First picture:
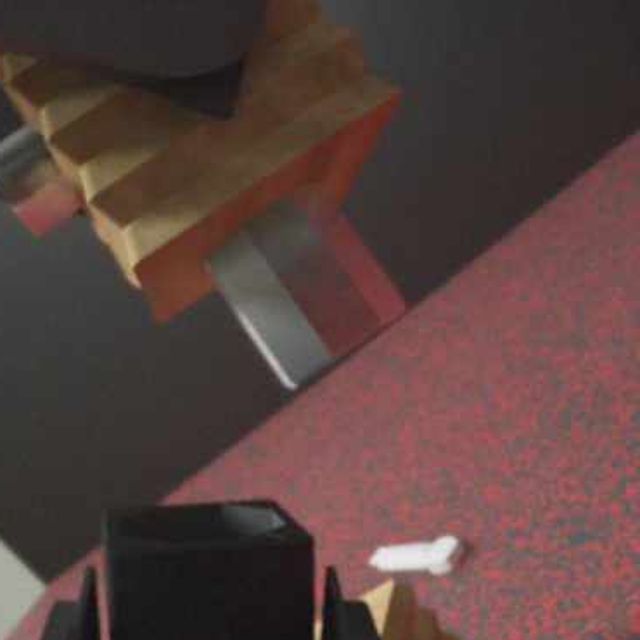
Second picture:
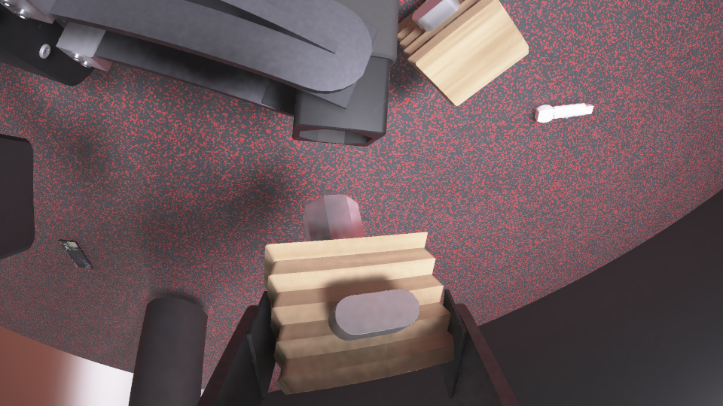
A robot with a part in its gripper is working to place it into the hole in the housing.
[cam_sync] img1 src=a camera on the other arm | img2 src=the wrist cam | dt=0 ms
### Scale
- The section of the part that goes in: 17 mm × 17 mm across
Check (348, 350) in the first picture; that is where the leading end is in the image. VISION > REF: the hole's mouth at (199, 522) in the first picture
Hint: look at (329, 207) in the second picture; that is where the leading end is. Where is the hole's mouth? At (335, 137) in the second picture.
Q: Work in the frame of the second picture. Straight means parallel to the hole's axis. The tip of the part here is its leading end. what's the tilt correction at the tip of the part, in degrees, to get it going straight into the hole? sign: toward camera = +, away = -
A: +31°
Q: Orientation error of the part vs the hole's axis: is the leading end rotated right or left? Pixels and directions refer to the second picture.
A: Left
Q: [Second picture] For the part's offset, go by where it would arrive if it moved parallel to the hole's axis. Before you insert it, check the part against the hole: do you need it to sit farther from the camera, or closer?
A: Closer
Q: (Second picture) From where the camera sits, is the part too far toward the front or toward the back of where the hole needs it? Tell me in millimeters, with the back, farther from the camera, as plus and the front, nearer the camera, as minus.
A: +19.7 mm
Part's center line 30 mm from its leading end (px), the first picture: (210, 157)
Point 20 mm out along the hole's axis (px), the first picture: (193, 354)
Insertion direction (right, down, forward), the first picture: [0.04, 1.00, 0.07]
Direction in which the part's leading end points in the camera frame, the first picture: [0.57, 0.82, -0.04]
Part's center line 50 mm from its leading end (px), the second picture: (360, 364)
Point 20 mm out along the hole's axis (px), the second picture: (329, 210)
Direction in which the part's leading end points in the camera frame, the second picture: [-0.19, -0.86, 0.47]
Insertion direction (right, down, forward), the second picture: [0.07, -1.00, -0.01]
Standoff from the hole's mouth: 19.7 mm
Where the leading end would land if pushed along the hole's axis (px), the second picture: (334, 147)
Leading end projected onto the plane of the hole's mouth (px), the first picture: (351, 506)
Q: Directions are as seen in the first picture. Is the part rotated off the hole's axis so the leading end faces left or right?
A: Right
